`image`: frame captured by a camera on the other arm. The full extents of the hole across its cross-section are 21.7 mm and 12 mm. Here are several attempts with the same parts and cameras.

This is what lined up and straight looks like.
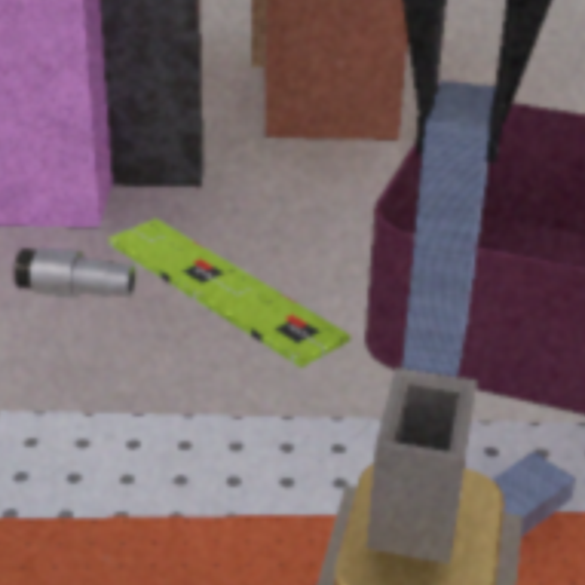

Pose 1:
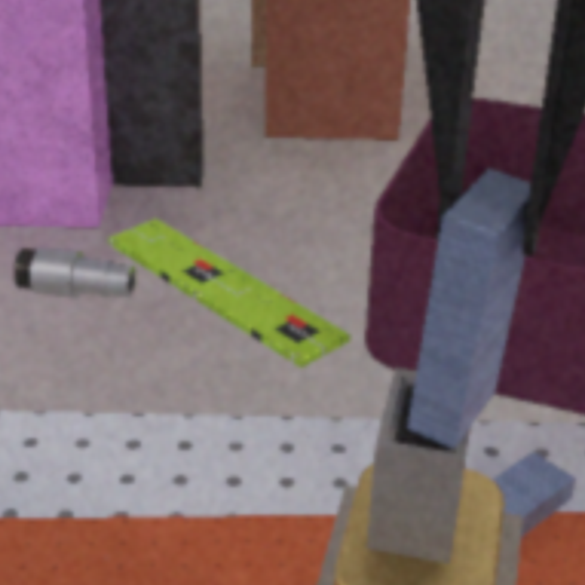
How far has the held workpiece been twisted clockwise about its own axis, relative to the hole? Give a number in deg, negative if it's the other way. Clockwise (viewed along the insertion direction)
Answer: 18
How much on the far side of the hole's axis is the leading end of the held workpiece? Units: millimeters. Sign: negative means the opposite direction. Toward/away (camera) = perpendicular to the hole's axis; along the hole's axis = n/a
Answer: 0
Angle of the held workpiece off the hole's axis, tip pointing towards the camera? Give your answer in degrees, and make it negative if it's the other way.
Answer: -4
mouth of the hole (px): [428, 411]

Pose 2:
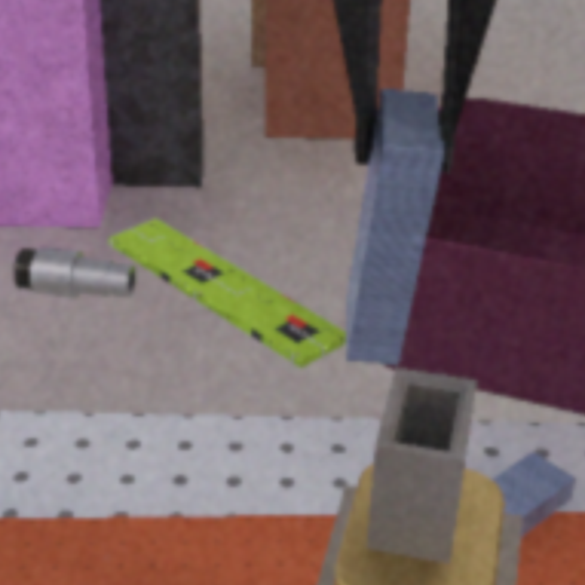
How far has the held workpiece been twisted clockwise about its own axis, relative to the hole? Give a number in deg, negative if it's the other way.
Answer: -11
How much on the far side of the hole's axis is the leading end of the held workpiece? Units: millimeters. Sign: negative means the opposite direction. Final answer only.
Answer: 8
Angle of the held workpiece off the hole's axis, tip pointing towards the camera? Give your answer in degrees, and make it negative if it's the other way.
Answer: -8
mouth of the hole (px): [428, 411]

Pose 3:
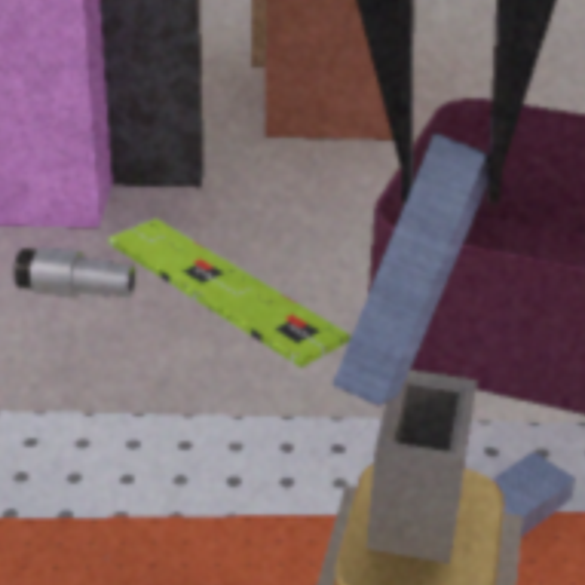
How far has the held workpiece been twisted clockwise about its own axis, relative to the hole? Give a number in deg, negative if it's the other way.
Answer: 9
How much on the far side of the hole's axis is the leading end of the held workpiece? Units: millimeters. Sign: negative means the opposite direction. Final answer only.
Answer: -6
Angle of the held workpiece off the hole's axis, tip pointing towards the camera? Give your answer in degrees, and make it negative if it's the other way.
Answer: 28
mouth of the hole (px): [428, 411]

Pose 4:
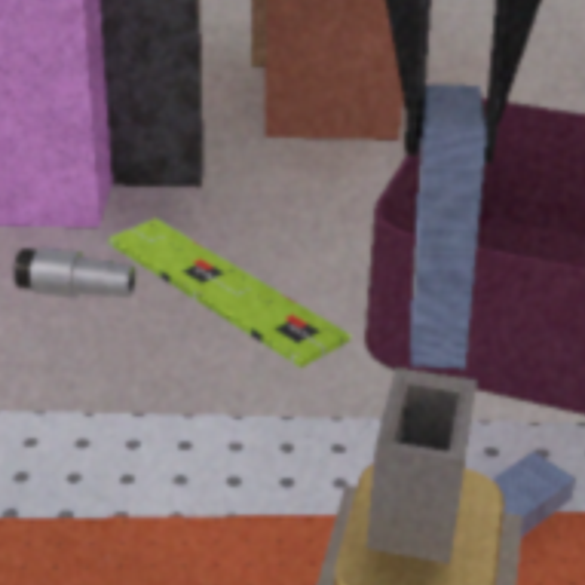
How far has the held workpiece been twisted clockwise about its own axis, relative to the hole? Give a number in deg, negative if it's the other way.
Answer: -8
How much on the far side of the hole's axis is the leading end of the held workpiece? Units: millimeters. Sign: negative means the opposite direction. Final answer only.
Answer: 7
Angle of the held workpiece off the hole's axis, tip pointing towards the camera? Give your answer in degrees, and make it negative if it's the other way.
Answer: -1
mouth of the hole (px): [428, 411]

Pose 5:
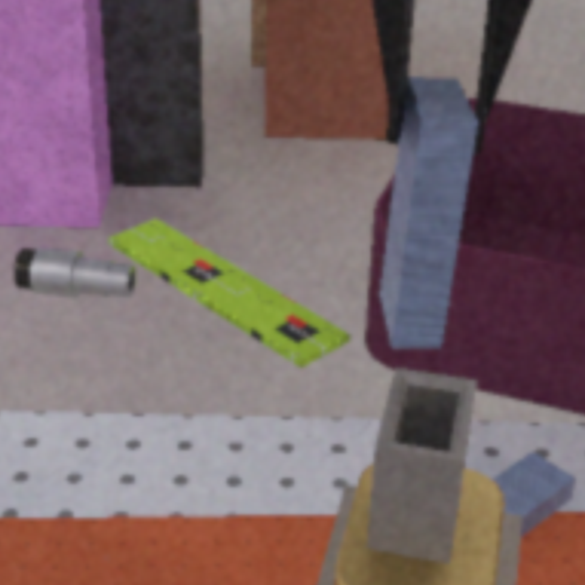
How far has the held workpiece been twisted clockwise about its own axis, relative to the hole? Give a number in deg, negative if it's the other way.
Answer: -16
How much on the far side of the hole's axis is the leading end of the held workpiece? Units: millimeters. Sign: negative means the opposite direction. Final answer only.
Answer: 18
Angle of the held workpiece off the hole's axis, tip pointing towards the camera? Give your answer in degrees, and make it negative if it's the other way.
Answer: 0
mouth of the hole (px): [428, 411]

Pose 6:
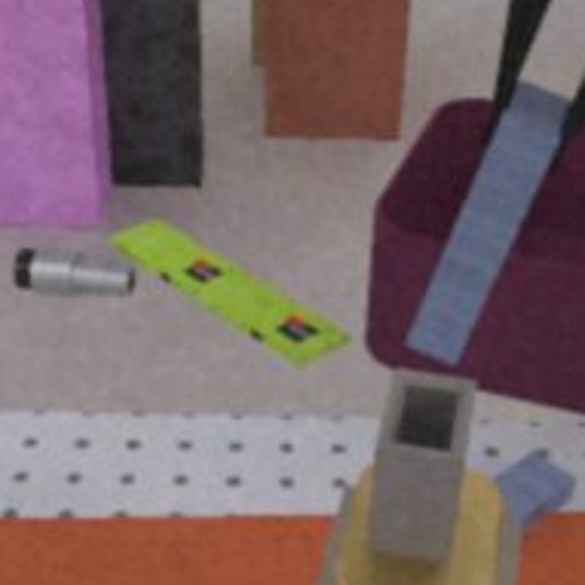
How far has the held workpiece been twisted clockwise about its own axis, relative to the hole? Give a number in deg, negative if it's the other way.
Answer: 5
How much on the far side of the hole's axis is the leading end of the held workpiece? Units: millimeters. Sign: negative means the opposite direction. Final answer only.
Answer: 5
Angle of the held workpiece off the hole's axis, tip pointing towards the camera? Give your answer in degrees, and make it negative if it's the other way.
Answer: -1
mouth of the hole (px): [428, 411]

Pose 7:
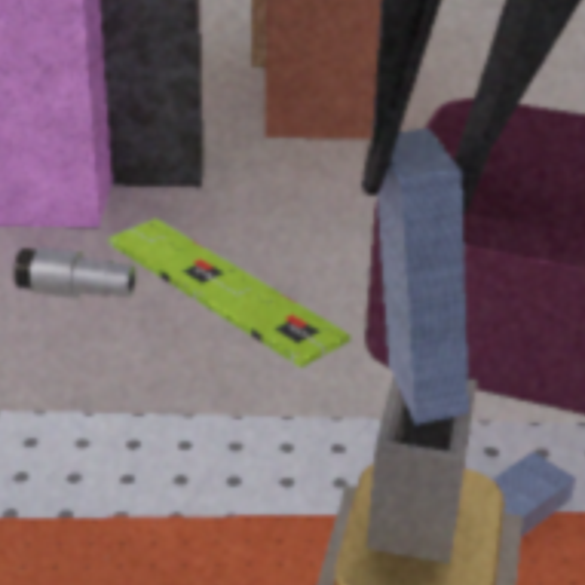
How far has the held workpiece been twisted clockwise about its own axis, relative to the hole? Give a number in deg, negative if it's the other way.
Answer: -23
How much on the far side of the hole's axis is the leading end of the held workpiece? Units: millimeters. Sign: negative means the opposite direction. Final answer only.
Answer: -6
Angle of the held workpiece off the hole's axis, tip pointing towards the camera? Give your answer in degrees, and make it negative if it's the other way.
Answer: 0
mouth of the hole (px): [428, 411]
